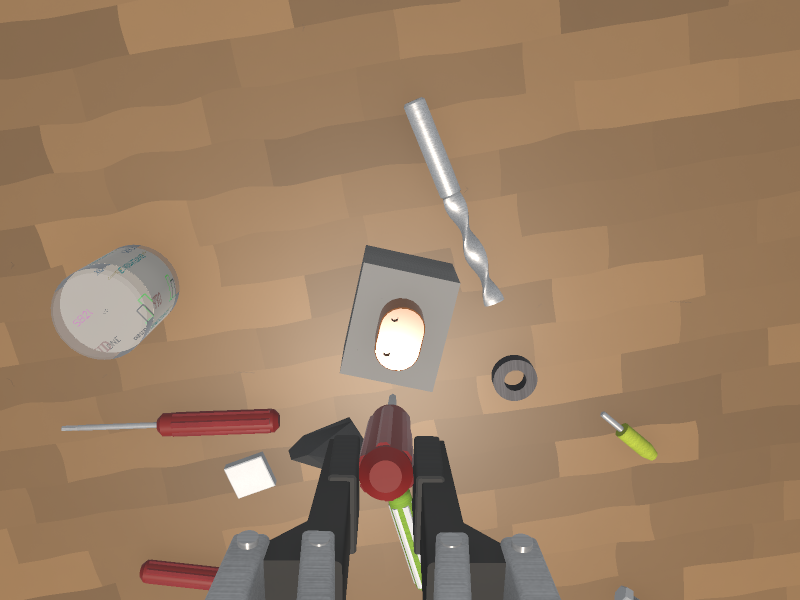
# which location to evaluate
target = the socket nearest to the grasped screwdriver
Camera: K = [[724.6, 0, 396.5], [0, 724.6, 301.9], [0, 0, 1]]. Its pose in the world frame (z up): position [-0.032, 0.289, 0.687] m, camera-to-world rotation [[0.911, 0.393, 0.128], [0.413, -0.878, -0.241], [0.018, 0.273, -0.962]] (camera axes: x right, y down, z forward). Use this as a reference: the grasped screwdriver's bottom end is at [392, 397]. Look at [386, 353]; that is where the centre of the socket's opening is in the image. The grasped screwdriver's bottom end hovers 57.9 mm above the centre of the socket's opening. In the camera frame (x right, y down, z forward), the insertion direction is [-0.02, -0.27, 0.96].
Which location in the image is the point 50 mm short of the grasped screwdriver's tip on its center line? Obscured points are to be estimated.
[390, 417]
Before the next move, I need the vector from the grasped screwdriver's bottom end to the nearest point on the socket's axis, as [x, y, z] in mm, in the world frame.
[-2.5, -0.7, 0.0]
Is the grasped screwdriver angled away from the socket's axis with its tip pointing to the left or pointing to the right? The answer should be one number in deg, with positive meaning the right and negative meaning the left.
1
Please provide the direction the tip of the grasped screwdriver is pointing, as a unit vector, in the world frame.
[0.13, -0.22, -0.97]
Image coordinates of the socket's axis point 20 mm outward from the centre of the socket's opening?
[386, 366]
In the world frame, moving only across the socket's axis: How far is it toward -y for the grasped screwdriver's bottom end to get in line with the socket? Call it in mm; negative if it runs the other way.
0.7
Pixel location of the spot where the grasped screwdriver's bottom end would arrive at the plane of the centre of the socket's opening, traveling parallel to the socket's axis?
[391, 353]
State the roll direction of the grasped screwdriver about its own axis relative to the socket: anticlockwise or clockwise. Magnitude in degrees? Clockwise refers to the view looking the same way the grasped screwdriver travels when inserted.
Unclear from this view: probably between 20° clockwise and 17° anticlockwise. I'd look again from closer, or from another side.
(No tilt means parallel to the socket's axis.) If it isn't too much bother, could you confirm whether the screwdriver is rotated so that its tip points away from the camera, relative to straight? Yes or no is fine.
Yes
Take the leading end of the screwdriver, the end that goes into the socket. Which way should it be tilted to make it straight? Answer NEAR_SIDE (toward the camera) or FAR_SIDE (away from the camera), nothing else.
NEAR_SIDE
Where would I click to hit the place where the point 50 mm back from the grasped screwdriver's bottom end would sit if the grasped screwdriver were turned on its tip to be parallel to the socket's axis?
[394, 449]
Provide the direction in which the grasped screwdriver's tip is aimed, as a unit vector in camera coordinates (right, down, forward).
[0.01, -0.02, 1.00]
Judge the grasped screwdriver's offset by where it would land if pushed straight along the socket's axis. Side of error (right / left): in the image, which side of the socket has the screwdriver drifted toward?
Right
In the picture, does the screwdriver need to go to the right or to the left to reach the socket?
It needs to go to the left.
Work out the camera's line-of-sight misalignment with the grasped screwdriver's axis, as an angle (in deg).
9°
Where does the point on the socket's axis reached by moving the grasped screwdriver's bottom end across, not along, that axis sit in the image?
[387, 396]
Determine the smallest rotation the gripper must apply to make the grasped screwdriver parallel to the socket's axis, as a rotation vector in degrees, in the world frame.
[13, 7, 0]
